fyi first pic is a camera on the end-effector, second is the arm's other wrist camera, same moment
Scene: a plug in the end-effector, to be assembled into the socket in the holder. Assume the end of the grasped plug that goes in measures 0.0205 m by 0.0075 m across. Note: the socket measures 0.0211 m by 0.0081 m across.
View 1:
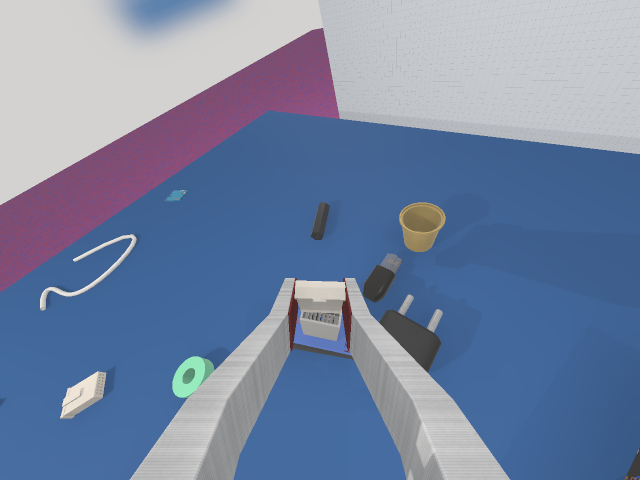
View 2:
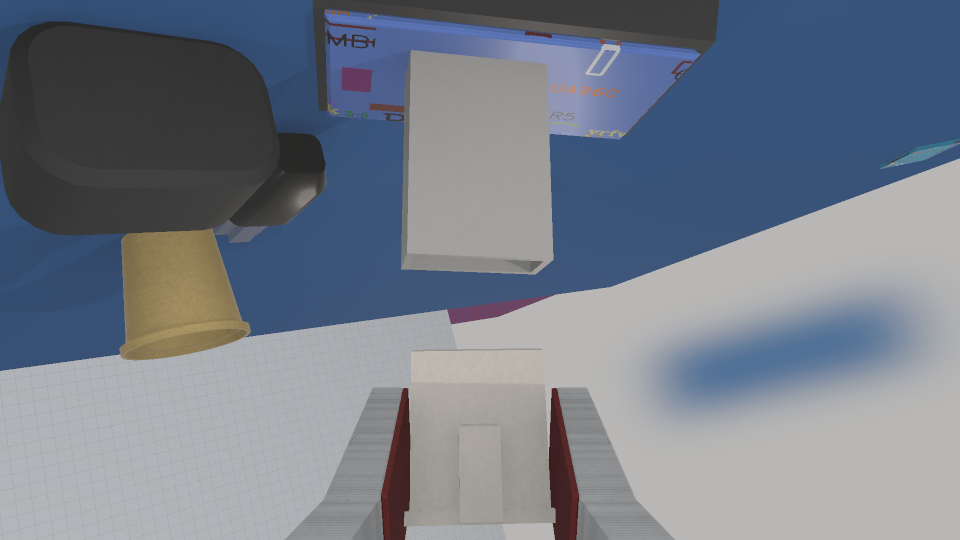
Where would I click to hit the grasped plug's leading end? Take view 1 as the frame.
(321, 305)
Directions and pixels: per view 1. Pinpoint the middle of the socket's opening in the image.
(321, 314)
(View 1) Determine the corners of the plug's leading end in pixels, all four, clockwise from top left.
(302, 298), (340, 299), (340, 313), (301, 312)
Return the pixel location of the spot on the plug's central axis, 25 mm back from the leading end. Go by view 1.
(320, 290)
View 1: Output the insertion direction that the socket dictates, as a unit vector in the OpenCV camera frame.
[0.01, 0.59, 0.81]
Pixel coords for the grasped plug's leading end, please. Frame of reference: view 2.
(476, 353)
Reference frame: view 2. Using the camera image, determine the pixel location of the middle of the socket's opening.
(475, 264)
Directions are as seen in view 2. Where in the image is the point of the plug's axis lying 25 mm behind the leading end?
(479, 518)
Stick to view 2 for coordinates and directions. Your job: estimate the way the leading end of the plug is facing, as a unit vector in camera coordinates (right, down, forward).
[-0.02, -0.95, 0.31]
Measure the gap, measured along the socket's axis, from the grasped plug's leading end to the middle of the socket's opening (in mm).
14.7 mm
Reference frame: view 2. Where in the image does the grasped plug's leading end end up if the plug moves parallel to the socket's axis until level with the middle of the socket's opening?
(476, 264)
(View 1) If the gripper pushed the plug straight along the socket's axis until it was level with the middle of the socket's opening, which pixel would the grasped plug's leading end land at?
(321, 314)
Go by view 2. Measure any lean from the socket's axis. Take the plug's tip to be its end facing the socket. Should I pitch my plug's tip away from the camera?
No.
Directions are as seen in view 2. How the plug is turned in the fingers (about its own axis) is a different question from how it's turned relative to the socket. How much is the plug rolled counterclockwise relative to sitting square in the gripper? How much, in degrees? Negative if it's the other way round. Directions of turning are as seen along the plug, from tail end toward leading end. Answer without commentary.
-2
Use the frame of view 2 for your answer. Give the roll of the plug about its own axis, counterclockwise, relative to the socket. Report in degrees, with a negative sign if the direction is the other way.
9
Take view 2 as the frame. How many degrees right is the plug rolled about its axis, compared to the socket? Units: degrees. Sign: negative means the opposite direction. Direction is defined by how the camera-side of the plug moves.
-9
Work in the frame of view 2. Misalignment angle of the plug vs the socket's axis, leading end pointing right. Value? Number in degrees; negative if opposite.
-1
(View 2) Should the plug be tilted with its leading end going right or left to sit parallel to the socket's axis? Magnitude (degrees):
Right, 1°
